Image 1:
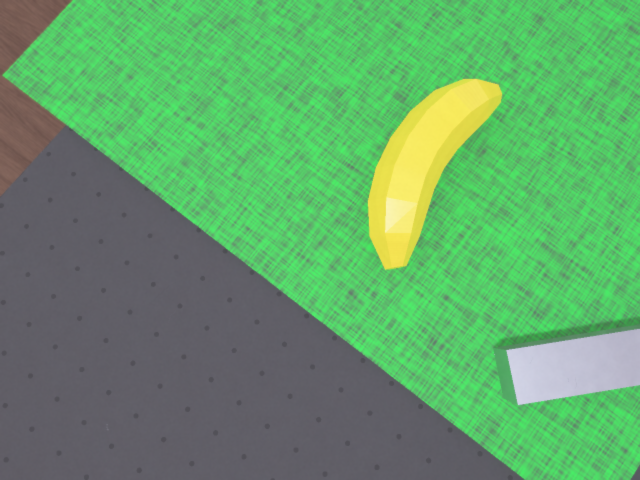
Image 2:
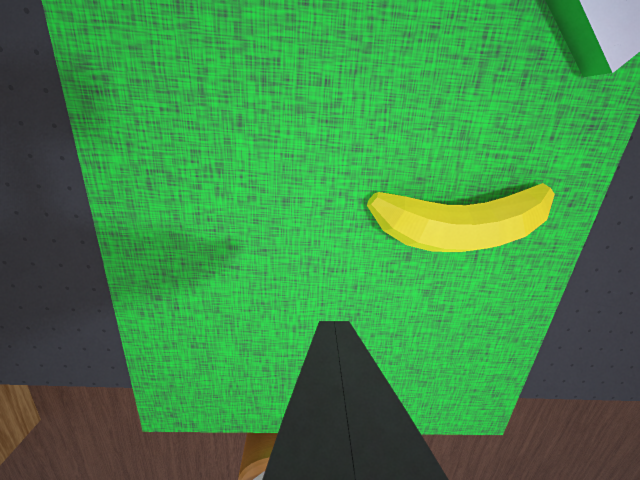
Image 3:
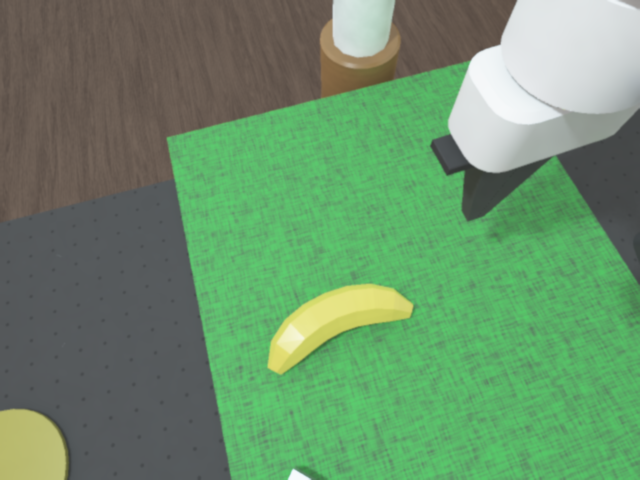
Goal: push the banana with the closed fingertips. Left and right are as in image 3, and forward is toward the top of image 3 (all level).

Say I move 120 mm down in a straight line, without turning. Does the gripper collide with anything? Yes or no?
Yes
